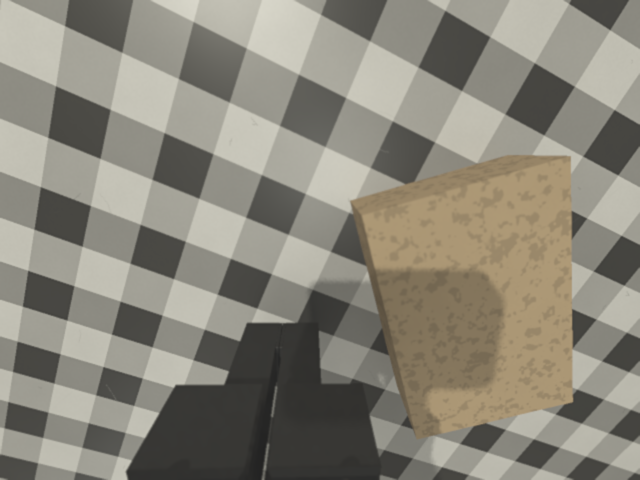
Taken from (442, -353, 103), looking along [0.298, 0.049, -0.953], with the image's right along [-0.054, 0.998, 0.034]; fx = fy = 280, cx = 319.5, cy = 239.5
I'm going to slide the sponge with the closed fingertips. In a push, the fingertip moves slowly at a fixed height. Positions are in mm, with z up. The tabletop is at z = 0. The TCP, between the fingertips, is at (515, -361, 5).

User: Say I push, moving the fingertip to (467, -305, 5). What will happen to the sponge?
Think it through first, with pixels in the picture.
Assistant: The push goes from (283, 339) to (435, 231).
In the picture, it goes mostly right.
The center of mass is at (461, 301). Projected to the push's height, it's at (451, 291).
The push's line passes above the center of mass.
Pushing right, above the center of mass, turns it clockwise.
Answer: It slides, and turns clockwise by about 40° (seen from above).
